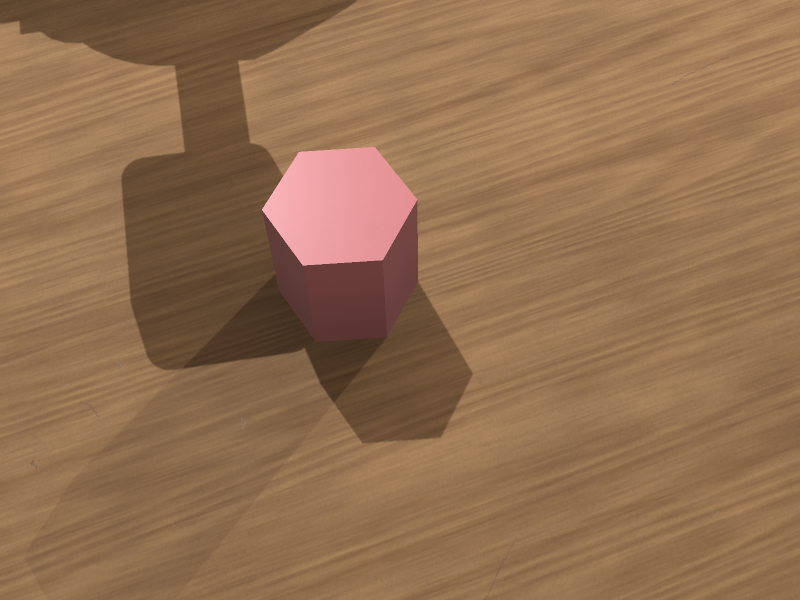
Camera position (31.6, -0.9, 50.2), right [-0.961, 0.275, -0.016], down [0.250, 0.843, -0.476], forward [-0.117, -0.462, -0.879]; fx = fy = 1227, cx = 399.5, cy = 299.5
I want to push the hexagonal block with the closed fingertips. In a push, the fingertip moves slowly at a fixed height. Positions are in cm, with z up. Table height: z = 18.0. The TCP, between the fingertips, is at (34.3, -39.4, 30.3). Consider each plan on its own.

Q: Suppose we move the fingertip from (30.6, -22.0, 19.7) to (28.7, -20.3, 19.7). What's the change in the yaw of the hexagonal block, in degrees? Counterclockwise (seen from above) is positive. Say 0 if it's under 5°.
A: -16

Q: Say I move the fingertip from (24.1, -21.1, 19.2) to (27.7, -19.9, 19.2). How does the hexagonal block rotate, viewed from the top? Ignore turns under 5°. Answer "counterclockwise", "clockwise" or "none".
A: counterclockwise

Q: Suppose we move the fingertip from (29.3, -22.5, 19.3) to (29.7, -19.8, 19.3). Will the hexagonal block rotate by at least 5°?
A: Yes

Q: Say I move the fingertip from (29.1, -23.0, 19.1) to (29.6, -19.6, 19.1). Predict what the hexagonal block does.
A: It slides, and turns counterclockwise by about 15° (seen from above).

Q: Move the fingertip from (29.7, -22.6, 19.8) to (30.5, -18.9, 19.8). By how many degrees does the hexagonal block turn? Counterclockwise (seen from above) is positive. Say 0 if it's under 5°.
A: 35
